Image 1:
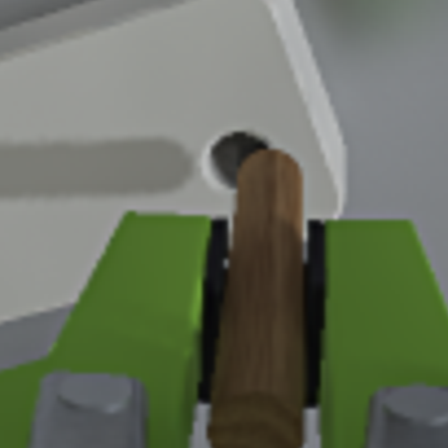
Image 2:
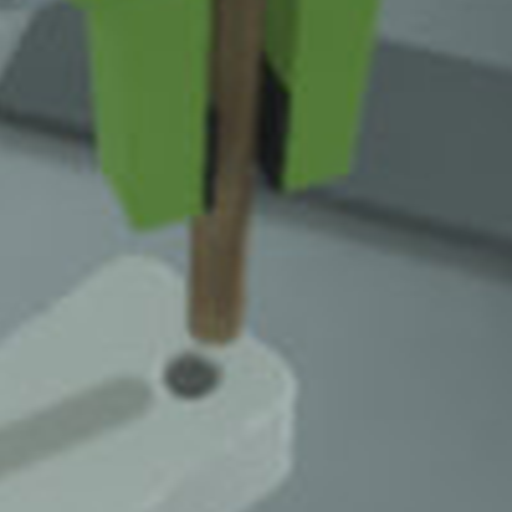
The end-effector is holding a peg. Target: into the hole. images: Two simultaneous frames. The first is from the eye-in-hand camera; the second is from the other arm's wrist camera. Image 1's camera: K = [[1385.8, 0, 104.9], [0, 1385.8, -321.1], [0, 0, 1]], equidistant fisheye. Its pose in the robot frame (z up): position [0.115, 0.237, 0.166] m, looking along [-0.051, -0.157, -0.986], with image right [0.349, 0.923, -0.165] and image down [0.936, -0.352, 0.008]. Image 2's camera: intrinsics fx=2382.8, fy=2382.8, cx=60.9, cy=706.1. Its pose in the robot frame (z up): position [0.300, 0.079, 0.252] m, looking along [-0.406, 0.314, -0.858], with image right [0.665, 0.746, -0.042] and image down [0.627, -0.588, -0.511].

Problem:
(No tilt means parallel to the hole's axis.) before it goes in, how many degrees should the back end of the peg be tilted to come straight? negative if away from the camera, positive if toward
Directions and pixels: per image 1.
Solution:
-2°
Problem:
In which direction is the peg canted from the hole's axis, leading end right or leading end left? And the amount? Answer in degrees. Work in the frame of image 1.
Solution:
left, 2°
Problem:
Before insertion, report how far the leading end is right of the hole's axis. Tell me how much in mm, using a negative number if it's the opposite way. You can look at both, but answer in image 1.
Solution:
+4
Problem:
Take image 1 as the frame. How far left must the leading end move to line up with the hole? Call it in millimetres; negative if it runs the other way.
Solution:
+4
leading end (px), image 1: [270, 178]
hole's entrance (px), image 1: [239, 164]
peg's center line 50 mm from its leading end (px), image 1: [258, 397]
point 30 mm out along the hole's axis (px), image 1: [215, 274]
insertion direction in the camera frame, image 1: [0.17, -0.01, 0.99]
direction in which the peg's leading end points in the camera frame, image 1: [0.13, 0.02, 0.99]
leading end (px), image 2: [214, 324]
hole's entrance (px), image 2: [188, 372]
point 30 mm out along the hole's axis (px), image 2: [189, 206]
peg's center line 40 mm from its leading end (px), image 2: [228, 75]
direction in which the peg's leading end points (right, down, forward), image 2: [0.02, 0.54, 0.84]
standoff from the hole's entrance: 7 mm
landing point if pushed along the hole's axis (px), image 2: [214, 358]
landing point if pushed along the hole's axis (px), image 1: [273, 158]
